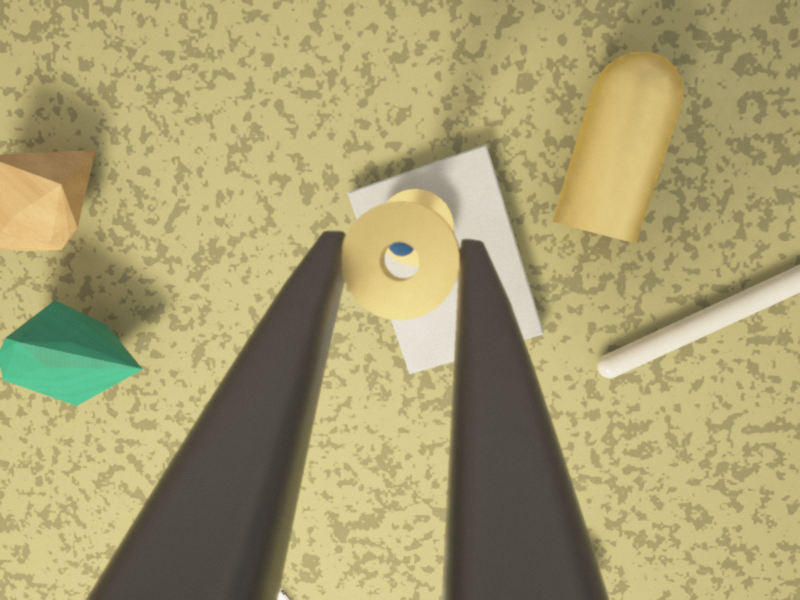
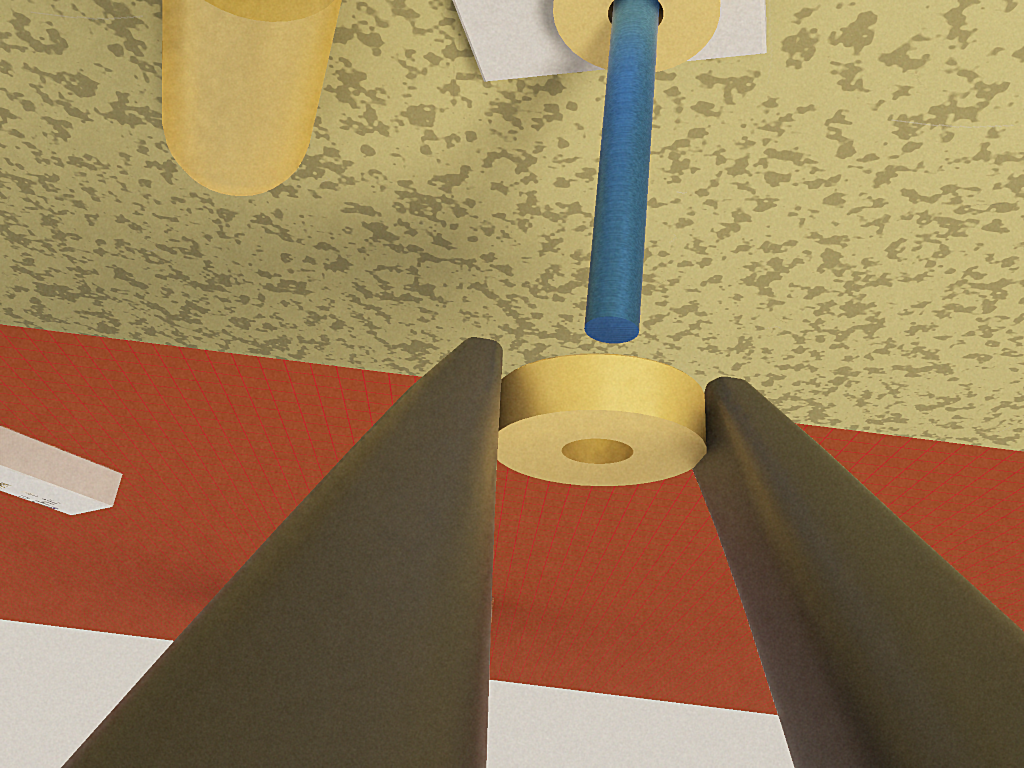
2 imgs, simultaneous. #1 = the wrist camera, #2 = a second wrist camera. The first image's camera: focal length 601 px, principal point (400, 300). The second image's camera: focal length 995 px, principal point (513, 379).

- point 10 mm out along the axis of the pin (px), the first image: (398, 245)
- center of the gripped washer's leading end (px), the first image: (403, 258)
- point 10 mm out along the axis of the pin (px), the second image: (606, 400)
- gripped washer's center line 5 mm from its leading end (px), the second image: (597, 436)
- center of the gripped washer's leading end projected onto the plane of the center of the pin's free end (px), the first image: (407, 253)
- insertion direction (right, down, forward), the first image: [0.08, -0.18, 0.98]
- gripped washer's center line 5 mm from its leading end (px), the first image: (400, 260)
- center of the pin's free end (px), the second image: (611, 330)
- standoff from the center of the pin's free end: 11.2 mm
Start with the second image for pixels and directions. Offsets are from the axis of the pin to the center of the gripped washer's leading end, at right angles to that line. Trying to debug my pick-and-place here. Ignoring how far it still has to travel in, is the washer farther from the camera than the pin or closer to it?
Closer
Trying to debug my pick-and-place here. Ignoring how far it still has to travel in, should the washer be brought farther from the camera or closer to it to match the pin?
Farther
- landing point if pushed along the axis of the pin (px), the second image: (604, 318)
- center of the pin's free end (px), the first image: (401, 242)
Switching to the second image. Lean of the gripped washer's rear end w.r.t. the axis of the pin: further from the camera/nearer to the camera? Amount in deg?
further, 2°
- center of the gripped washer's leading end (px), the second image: (598, 398)
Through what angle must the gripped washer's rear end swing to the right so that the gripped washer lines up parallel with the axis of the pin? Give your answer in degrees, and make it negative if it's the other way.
-3
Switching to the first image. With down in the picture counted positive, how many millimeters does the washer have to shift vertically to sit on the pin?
-2.8 mm
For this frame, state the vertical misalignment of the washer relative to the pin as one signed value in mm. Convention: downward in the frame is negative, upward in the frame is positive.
-2.8 mm
